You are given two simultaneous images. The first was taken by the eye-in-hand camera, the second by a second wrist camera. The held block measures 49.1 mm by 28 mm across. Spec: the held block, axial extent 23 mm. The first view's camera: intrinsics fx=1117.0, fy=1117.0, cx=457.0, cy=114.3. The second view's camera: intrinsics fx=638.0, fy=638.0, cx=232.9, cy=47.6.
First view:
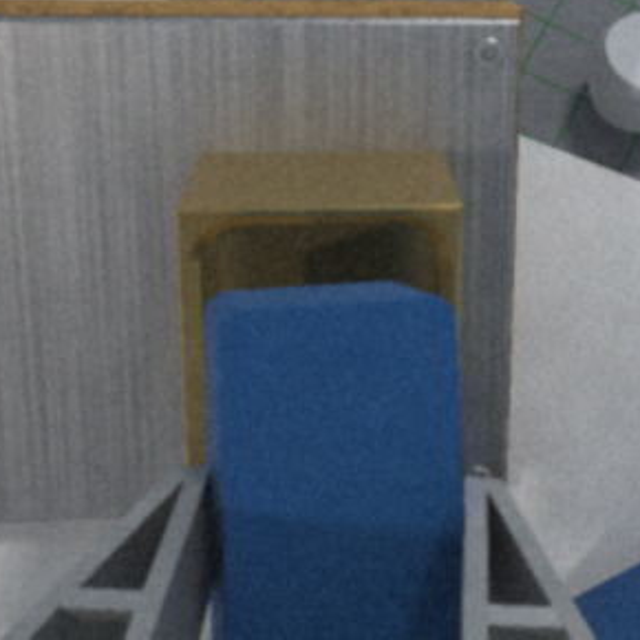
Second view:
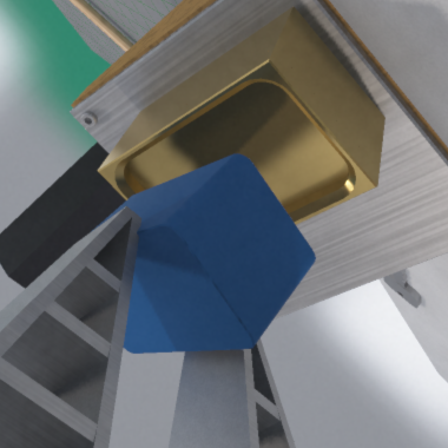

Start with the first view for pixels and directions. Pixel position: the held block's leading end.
(313, 470)
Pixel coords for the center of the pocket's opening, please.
(322, 405)
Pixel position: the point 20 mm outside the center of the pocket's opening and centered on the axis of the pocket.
(321, 479)
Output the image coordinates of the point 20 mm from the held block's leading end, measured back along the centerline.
(341, 511)
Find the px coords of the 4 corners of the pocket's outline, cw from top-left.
(197, 229), (441, 225), (435, 565), (209, 576)
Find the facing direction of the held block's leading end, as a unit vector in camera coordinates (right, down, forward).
[-0.29, 0.07, 0.96]
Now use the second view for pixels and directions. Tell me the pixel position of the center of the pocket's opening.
(227, 179)
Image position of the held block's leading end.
(213, 225)
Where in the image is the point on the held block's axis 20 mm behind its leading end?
(156, 286)
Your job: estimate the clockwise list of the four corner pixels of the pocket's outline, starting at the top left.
(111, 174), (267, 76), (359, 183), (195, 262)
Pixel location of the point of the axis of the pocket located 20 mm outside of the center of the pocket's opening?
(203, 234)
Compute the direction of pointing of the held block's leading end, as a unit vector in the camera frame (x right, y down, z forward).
[0.57, -0.44, 0.70]
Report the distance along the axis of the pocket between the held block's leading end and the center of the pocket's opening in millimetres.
16.5 mm
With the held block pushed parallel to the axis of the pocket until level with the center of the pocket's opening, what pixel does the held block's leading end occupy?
(232, 180)
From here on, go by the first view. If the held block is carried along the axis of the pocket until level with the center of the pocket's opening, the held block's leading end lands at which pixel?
(315, 410)
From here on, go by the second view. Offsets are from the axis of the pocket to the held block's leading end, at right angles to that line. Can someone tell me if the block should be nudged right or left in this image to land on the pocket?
It should be nudged left.
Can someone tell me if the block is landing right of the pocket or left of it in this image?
It's landing right of it.
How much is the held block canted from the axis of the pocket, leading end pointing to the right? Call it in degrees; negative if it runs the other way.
17
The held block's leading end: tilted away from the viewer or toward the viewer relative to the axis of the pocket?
toward
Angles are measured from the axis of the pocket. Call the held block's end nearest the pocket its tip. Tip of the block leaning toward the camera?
Yes
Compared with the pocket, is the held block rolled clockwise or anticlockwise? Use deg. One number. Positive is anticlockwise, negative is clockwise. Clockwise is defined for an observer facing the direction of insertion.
0
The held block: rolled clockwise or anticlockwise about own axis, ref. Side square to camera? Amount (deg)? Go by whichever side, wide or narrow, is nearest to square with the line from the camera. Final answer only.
clockwise, 18 deg
